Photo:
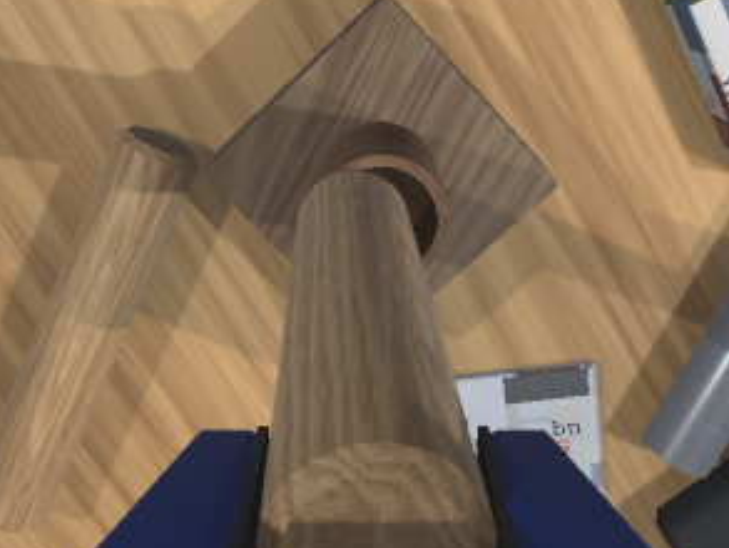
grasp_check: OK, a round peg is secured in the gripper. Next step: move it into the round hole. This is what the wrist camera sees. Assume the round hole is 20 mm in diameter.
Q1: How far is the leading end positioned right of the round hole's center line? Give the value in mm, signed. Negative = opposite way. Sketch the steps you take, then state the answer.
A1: Leading end at (353, 222), round hole at (382, 221)
Gap along the axis ≈ 0.7 mm
Pushed straight in, it lands at (353, 221)
Its miss has a component of 28.9 px left
Scale that way ≈ 5.57 px/mm
Offset = 28.9 / 5.57 = 5.2 mm
Final answer: -5.2
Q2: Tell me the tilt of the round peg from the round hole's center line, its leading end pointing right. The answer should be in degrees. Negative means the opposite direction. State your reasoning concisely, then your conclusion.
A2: Leading end at (353, 222)
50 mm back along its center line: (360, 321)
If it were straight, that would be at (345, 320)
The difference has a component of 14.5 px right
At about 7.59 px/mm, that's 14.5 / 7.59 = 1.9 mm
Its rear end leans asin(1.9 / 50) = 2° that way, so its leading end points left
Final answer: -2
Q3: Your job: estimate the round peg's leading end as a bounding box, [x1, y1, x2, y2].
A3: [308, 178, 397, 265]
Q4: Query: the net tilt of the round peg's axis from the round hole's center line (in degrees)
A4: 2°
